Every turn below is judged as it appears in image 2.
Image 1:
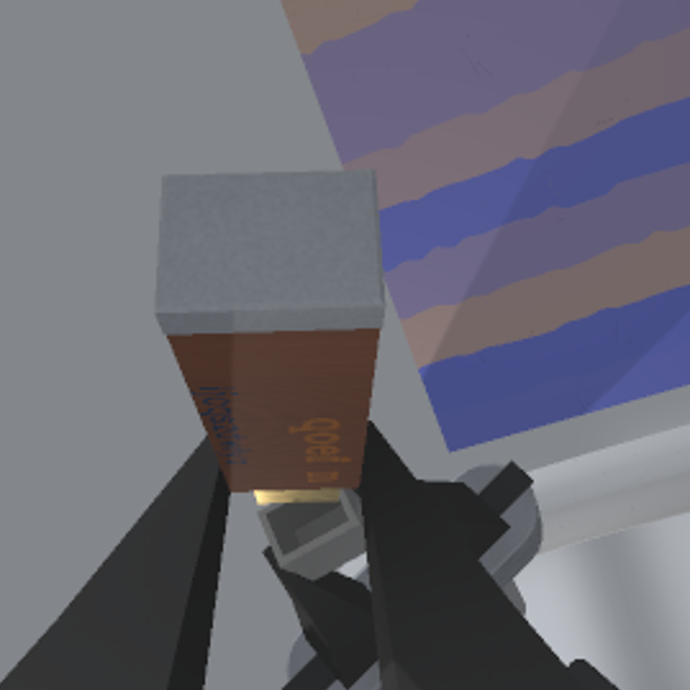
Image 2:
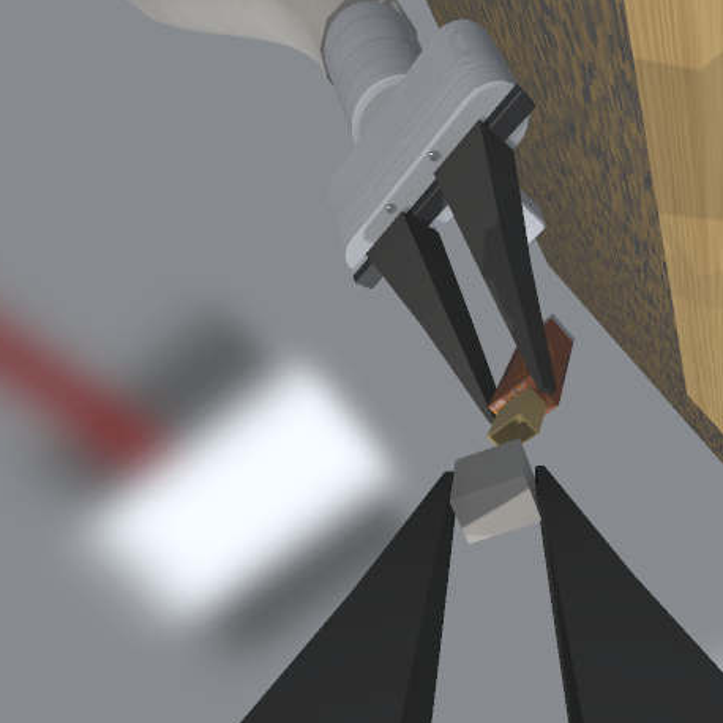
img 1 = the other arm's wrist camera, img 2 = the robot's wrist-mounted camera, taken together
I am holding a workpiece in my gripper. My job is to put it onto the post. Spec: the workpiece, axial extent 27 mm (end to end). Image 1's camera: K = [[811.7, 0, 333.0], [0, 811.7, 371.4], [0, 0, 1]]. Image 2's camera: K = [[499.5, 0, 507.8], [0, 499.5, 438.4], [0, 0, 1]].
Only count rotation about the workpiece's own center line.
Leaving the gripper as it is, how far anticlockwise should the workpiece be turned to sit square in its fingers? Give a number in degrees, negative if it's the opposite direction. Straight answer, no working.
-17
